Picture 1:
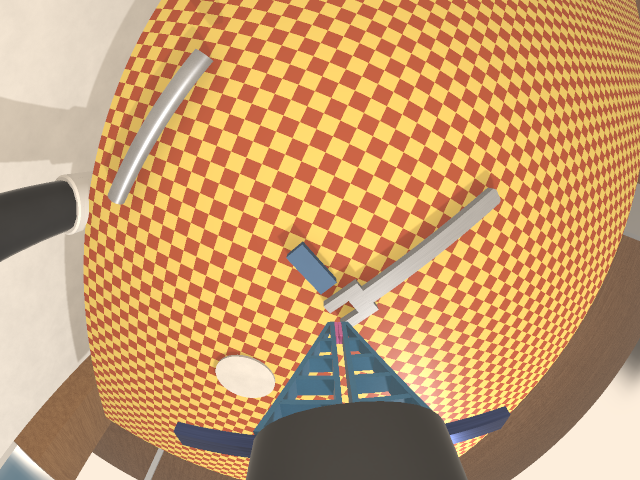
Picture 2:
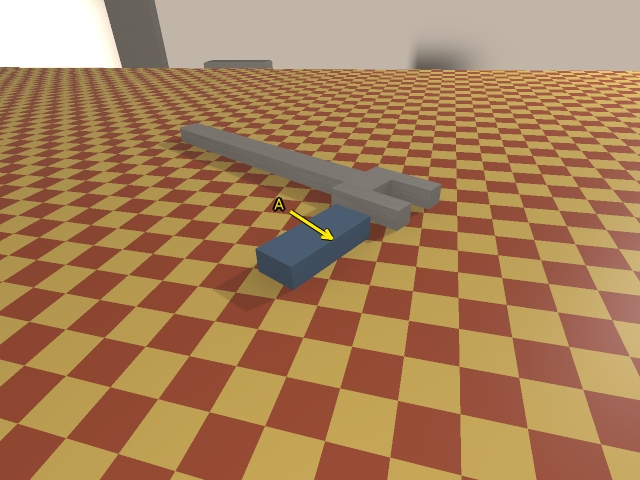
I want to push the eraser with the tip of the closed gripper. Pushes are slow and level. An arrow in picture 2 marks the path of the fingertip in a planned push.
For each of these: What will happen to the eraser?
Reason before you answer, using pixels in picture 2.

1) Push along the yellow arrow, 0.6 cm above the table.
Center of mass: (316, 242)
Path: (291, 211) to (331, 238)
Looking along the push, its line passes 0.8 cm left of the center of mass.
Pushing on the left turns it clockwise.
Answer: It slides, and turns clockwise by about 35° (seen from above).
